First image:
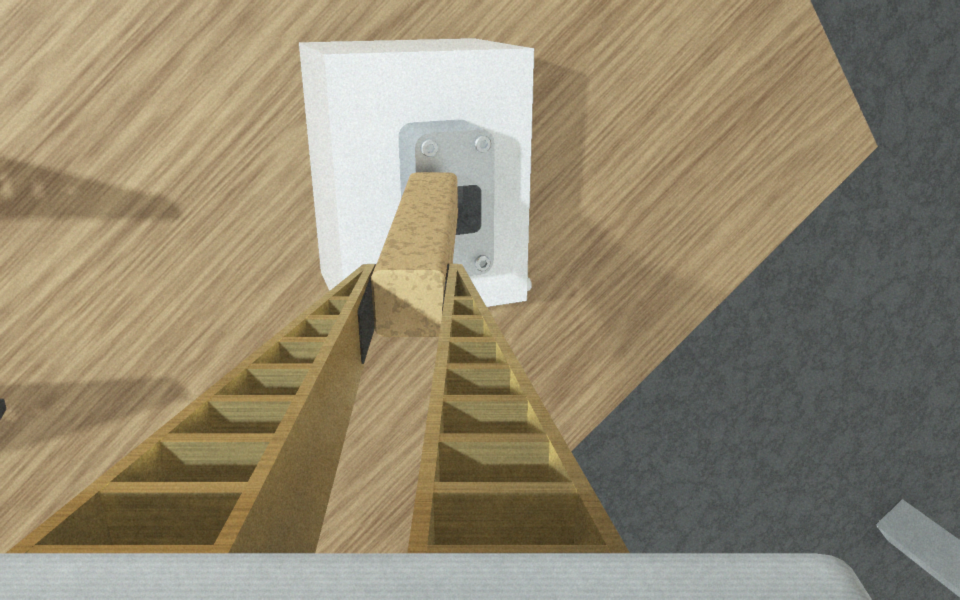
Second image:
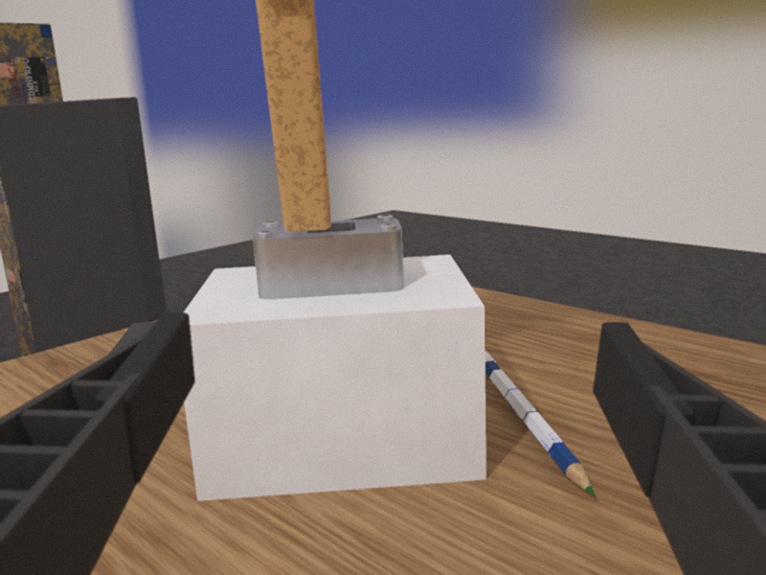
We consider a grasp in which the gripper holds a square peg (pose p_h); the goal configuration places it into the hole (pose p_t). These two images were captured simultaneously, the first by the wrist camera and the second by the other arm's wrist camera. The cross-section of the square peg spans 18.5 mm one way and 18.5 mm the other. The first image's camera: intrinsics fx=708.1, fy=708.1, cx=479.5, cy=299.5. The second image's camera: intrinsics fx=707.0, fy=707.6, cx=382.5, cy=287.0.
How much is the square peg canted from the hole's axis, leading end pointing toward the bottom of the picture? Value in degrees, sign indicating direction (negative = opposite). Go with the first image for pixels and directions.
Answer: 0
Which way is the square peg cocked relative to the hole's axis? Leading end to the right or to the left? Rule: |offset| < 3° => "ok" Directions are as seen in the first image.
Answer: right
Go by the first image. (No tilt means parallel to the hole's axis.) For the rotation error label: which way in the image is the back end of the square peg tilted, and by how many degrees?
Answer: Left, 21°
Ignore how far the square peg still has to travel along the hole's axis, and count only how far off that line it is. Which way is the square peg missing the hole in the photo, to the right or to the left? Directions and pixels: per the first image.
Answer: It's missing it to the left.
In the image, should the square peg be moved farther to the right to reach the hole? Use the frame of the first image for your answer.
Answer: Yes
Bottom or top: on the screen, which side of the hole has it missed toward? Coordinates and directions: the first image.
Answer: top
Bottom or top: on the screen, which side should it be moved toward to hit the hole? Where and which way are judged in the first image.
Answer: bottom
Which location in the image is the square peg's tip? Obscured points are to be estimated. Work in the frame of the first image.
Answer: x=433, y=195
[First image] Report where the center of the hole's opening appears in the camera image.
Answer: x=458, y=210
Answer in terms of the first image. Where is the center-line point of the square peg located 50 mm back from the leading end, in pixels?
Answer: x=424, y=237
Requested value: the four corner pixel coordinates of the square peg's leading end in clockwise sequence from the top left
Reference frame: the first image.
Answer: x=410, y=173, x=455, y=173, x=456, y=217, x=412, y=217
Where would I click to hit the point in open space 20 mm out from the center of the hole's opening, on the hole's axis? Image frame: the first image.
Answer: x=475, y=224
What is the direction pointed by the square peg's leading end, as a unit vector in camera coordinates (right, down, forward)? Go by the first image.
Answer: [0.00, -0.40, 0.92]
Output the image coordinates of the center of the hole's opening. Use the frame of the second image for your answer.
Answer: x=331, y=227
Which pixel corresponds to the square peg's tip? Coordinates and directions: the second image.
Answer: x=307, y=219
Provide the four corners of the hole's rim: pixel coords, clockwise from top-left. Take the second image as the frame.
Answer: x=308, y=224, x=354, y=221, x=355, y=230, x=306, y=233
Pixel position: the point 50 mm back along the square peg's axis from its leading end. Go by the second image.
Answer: x=295, y=100
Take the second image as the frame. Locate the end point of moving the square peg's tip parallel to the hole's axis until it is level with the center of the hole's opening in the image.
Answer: x=309, y=234
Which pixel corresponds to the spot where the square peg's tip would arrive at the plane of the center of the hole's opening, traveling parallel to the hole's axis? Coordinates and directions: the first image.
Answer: x=429, y=192
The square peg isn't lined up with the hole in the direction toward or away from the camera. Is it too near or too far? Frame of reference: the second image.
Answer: Too near
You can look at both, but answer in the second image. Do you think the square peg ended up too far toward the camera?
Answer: Yes
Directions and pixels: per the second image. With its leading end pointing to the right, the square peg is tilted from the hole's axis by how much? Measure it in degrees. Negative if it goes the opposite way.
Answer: 1
